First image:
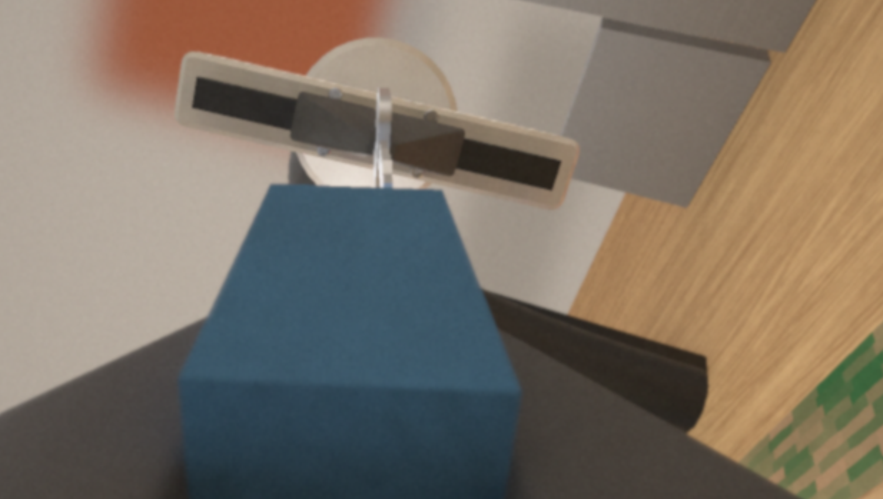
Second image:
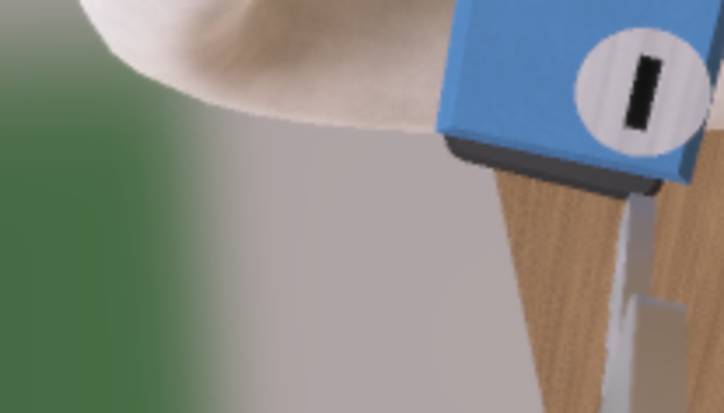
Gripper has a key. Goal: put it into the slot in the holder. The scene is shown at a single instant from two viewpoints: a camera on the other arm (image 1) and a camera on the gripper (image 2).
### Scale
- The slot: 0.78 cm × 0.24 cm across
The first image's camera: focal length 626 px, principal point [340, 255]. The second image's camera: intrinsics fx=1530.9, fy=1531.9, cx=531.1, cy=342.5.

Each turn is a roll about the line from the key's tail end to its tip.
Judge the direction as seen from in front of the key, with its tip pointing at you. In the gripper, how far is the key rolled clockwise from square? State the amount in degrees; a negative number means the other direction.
-11
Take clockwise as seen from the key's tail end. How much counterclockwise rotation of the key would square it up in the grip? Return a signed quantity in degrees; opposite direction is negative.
+11
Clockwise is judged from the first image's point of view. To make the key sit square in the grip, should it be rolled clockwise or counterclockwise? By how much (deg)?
Clockwise, 11 degrees
